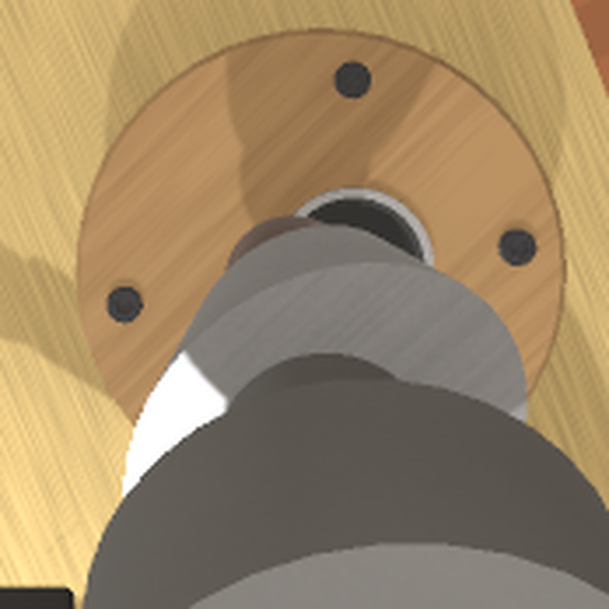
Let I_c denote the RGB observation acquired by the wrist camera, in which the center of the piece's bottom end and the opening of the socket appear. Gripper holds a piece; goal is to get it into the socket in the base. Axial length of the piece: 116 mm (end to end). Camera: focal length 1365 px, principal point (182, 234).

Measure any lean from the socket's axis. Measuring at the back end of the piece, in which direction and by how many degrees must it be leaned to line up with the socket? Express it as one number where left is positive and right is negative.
+3°

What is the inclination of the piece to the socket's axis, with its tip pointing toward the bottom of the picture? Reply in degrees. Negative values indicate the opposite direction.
-12

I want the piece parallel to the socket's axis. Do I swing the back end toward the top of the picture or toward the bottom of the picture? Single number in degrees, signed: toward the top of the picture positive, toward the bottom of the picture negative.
+12
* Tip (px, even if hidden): (290, 276)
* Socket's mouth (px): (353, 268)
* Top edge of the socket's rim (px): (354, 204)
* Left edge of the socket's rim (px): (288, 267)
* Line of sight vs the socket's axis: 8 degrees
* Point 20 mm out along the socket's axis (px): (360, 286)
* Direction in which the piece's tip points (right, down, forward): [0.01, -0.31, 0.95]
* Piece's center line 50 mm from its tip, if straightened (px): (293, 336)
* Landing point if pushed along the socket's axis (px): (289, 266)
